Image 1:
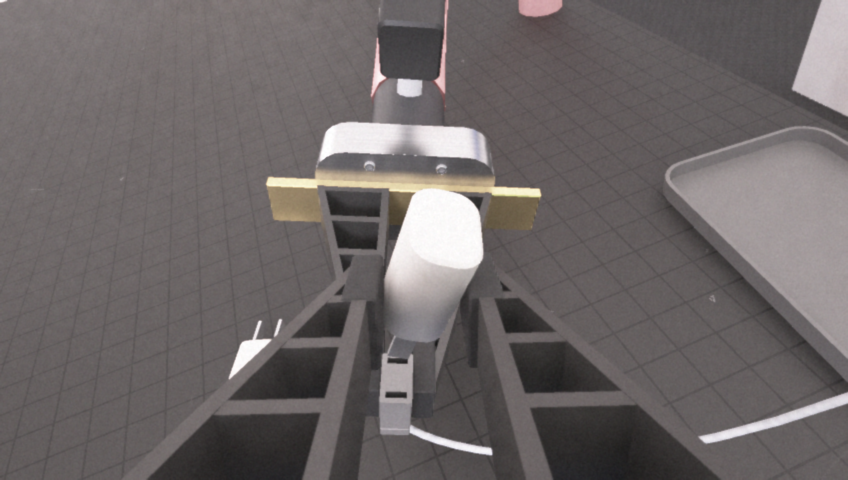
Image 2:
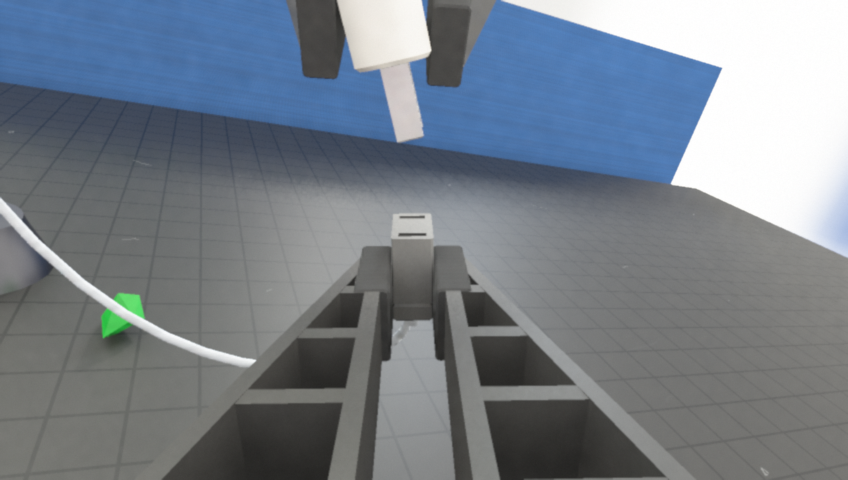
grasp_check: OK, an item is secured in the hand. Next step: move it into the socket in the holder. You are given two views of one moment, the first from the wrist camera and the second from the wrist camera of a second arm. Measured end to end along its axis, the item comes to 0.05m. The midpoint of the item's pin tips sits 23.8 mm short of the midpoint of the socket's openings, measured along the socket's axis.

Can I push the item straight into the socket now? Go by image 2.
Not yet. Swing the item's back end 12° to the right, pivoting on its leading end. Then slide it straight in.
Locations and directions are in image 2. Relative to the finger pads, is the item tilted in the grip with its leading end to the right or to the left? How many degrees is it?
16° right
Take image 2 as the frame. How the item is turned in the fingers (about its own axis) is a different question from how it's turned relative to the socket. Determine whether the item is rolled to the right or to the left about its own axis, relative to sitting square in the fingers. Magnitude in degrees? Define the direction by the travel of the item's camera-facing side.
2° left
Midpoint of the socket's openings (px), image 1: (396, 377)
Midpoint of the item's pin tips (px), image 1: (398, 337)
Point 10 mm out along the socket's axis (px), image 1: (397, 361)
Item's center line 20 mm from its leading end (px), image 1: (415, 298)
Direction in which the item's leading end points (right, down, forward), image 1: [-0.27, 0.67, 0.69]
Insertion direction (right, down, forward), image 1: [-0.05, 0.71, 0.71]
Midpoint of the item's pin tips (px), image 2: (410, 134)
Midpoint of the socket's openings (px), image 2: (412, 225)
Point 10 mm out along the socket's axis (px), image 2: (412, 189)
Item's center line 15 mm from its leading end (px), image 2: (396, 72)
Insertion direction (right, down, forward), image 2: [0.00, 0.92, 0.38]
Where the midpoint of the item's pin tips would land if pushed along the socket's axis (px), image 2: (411, 224)
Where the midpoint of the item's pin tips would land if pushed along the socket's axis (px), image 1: (397, 378)
